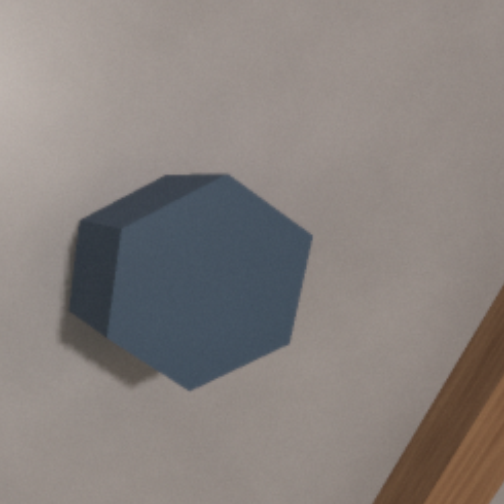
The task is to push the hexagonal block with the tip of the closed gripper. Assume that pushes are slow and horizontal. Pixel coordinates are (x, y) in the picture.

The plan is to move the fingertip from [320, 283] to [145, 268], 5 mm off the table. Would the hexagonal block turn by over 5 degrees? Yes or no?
No
